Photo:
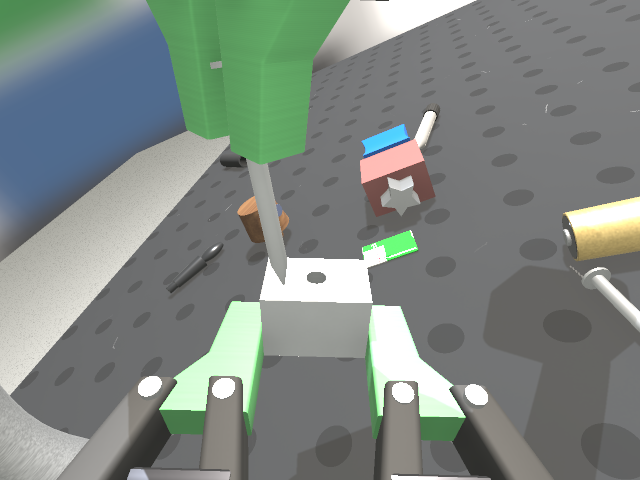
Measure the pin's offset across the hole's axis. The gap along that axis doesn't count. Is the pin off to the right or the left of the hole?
It's off to the left.
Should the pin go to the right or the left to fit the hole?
It should go to the right.
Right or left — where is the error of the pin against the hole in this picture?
Left
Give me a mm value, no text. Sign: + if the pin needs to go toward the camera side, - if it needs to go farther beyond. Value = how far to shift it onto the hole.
-6
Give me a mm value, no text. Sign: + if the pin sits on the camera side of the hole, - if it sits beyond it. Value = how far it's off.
6
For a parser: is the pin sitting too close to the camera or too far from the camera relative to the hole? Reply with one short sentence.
It is too close to the camera.
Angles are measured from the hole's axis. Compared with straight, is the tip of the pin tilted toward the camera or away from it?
The tip is tilted 5.9° toward the camera.
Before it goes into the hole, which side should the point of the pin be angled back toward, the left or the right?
It should be angled back toward the left.
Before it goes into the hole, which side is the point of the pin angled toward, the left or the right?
It's angled toward the right.
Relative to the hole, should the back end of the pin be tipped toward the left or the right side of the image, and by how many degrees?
Toward the right side, 9.1 degrees
